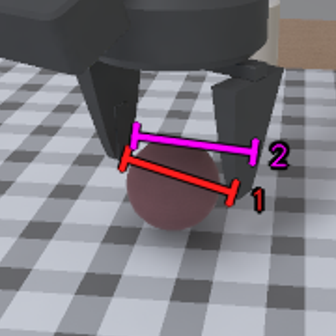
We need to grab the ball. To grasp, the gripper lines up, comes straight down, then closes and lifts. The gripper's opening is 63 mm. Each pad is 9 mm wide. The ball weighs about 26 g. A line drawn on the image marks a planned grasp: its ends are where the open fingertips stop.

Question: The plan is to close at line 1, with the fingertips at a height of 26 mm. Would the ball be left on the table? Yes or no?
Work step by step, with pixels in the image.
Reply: Open fingertips: (125, 158) and (232, 192)
Way in: clear.
The fingers overlap it by 18 mm from their tips.
Width at the pads: 42 mm
Once gripped, the pads press on it about 10° from head-on.
Weight: about 26 g
Center of mass: (173, 183), 2 mm horizontally from the middle of where it's gripped
The pads can hold that.
Answer: No
